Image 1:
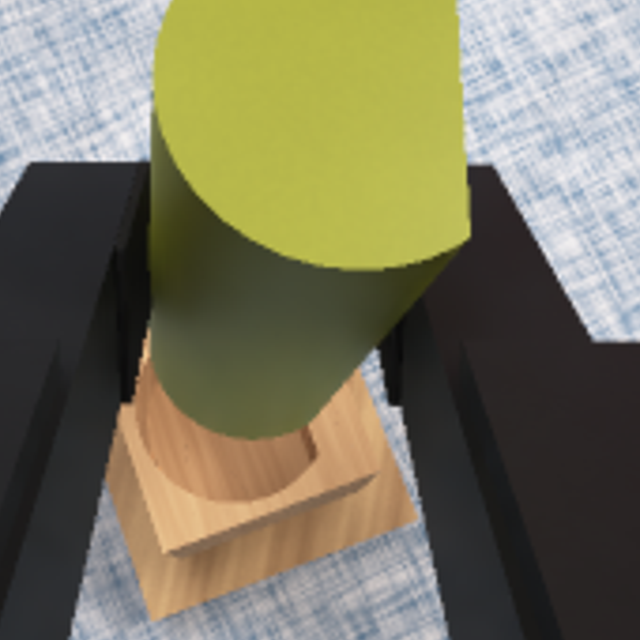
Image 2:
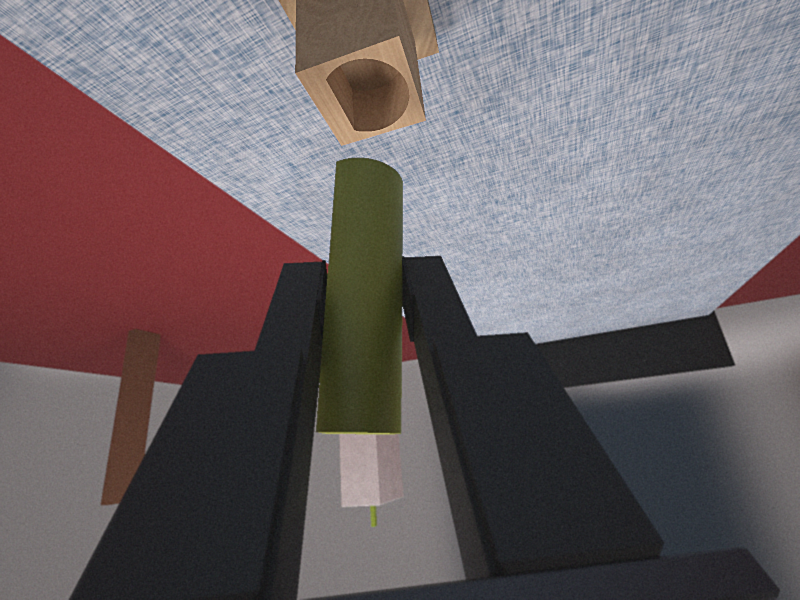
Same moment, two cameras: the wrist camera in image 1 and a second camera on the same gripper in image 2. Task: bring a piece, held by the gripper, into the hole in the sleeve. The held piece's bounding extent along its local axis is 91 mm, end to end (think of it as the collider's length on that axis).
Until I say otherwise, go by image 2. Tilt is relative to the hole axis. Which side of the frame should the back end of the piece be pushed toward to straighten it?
Right

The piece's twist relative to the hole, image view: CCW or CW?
CW

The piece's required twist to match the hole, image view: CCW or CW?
CCW

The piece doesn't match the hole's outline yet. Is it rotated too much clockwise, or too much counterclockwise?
It's rotated too much clockwise.

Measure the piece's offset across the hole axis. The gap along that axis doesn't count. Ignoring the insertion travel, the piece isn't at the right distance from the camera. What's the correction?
Bring it closer to the camera.

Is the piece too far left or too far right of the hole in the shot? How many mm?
Left, 4 mm
